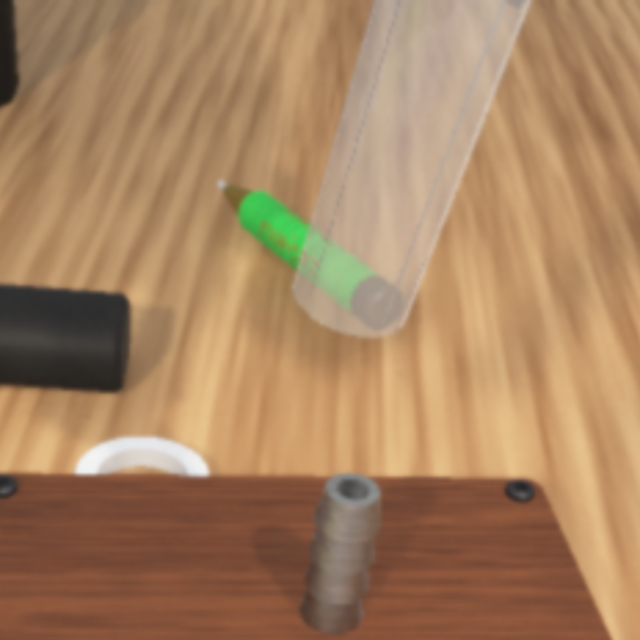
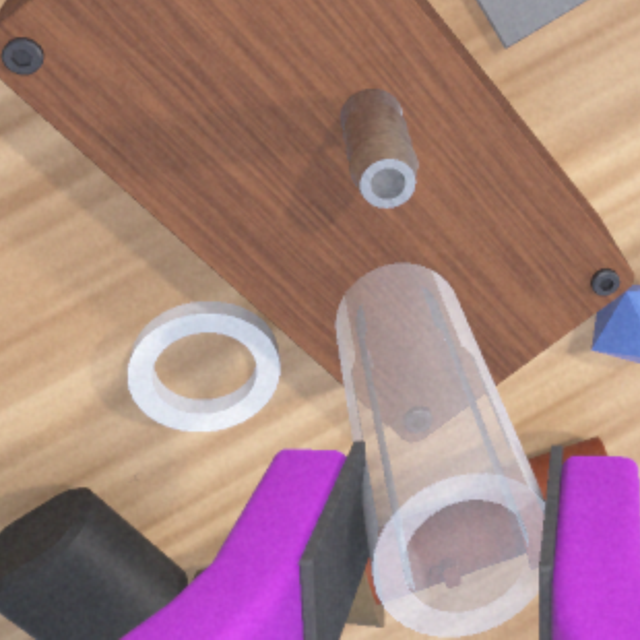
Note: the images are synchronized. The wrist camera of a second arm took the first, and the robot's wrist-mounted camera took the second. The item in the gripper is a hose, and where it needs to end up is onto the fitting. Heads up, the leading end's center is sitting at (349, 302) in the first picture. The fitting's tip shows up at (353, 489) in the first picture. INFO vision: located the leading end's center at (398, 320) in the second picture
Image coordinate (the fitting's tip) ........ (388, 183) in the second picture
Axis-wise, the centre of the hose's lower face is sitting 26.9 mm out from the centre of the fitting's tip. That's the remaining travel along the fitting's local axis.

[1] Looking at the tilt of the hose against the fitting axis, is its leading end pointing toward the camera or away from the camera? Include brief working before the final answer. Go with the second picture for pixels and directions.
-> Leading end at (398, 320)
30 mm back along its center line: (432, 438)
If it were straight, that would be at (433, 481)
The difference has a component of 38.5 px toward the camera
At about 7.41 px/mm, that's 38.5 / 7.41 = 5.2 mm
Its back end leans asin(5.2 / 30) = 10° that way, so its leading end points away from the camera
So: away

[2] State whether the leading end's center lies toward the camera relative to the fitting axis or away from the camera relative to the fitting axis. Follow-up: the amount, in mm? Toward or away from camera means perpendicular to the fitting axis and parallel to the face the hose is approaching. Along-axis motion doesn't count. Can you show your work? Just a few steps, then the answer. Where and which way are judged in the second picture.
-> The second picture: leading end at (398, 320), fitting at (388, 183)
The first picture: leading end at (349, 302), fitting at (353, 489)
Let g be the gap along the axis, d the offset away from the second picture's camera, and s the offset to the right in the second picture
s ≈ -2.8 mm
In the second picture it looks 17.4 mm out along the axis: 0.46 g + 0.89 d + 0.02 s = 17.4
In the first picture it looks 24.2 mm out along the axis: 0.81 g + 0.12 d - 0.57 s = 24.2
Solving: g = 27.1 mm, d = 5.6 mm
So: 5.6 mm away

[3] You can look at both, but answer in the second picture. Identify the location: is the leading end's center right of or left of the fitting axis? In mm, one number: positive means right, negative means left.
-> -2.8
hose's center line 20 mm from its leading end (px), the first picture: (398, 157)
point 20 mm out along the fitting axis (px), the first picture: (374, 369)
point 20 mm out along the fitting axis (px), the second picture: (404, 251)
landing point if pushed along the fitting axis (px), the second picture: (377, 220)
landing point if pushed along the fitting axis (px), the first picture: (323, 469)

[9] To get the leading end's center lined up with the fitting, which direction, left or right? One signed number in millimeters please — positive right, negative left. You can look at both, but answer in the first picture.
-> +4.8

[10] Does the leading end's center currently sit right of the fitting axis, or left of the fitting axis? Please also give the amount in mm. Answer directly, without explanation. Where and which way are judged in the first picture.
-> 4.8 mm left
